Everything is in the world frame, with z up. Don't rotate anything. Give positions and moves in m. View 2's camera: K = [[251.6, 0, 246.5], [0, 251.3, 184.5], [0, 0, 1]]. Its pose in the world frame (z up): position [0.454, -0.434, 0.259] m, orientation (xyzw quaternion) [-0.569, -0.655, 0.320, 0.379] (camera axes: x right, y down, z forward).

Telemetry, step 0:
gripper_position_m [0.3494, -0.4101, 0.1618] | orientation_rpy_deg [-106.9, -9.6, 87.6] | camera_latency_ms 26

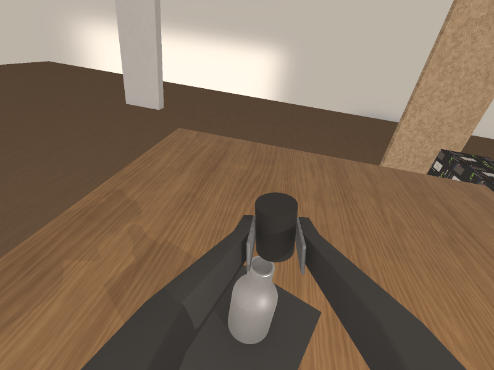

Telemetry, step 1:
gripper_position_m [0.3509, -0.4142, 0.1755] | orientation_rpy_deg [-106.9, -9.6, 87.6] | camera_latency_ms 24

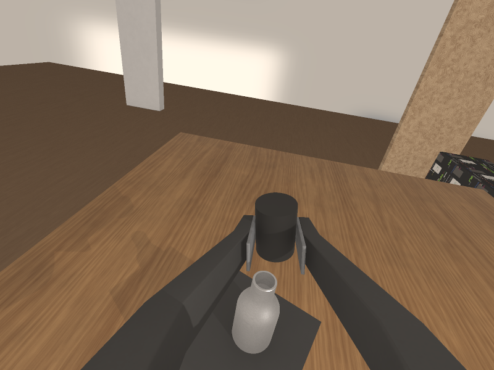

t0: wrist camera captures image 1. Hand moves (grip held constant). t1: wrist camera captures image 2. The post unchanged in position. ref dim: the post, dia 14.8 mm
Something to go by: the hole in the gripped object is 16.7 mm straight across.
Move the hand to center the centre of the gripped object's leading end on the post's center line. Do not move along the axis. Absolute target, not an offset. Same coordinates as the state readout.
[0.3501, -0.4149, 0.1755]
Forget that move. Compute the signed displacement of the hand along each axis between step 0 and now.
[0.0015, -0.0041, 0.0137]
